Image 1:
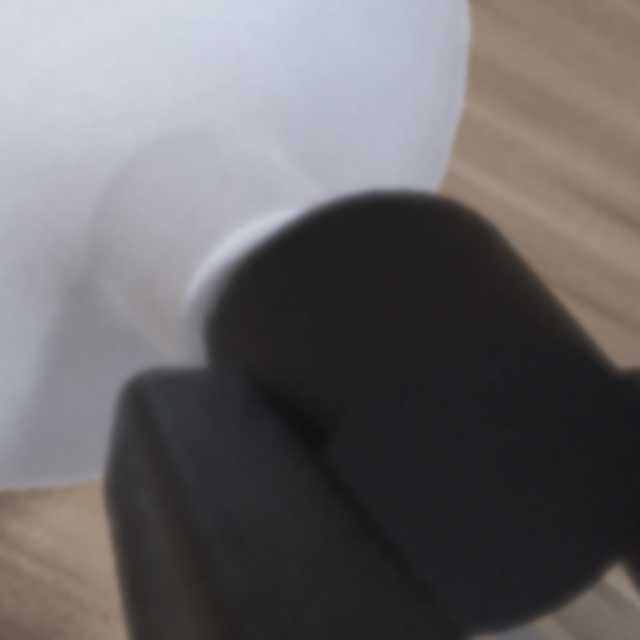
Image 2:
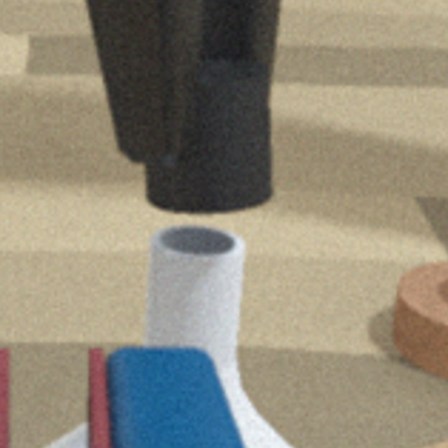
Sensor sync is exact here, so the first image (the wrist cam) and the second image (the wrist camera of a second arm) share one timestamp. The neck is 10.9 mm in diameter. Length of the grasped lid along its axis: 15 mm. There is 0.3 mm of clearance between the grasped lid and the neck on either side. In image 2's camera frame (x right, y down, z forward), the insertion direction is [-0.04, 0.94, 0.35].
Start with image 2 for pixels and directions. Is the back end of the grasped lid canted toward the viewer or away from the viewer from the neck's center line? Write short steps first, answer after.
Leading end at [209, 199]
10 mm back along its center line: [205, 112]
If it were straight, that would be at [216, 114]
The difference has a component of 2.3 px away from the viewer
At about 2.61 px/mm, that's 2.3 / 2.61 = 0.9 mm
Its back end leans asin(0.9 / 10) = 5° that way, so its leading end points toward the viewer
Answer: Away

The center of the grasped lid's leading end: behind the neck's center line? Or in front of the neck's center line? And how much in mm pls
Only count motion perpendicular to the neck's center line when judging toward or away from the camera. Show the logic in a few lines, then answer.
Image 2: leading end at [209, 199], neck at [197, 240]
Image 1: leading end at [363, 329], neck at [296, 320]
Let g be the gap along the axis, d the offset away from image 2's camera, and s the offset to the right in image 2
s ≈ 1.1 mm
In image 2 it looks 4.8 mm out along the axis: 0.93 g + 0.36 d = 4.8
In image 1 it looks -1.7 mm across the axis (down is positive): 0.89 d - 0.45 s = -1.7
Solving: g = 5.7 mm, d = -1.4 mm
Answer: In front, 1.4 mm

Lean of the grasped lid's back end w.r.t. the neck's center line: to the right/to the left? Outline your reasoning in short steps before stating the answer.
Leading end at [209, 199]
10 mm back along its center line: [205, 112]
If it were straight, that would be at [216, 114]
The difference has a component of 10.4 px to the left
At about 8.99 px/mm, that's 10.4 / 8.99 = 1.2 mm
Its back end leans asin(1.2 / 10) = 7° that way, so its leading end points to the right
Answer: Left

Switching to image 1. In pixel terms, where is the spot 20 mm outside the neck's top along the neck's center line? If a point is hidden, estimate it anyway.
[475, 479]

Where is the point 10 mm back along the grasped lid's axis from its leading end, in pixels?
[442, 437]

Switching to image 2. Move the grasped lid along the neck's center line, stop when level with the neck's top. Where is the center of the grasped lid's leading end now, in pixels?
[206, 245]

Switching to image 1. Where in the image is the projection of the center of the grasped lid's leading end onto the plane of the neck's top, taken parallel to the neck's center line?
[316, 289]

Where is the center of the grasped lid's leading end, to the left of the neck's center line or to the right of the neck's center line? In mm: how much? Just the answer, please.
Right, 0.8 mm
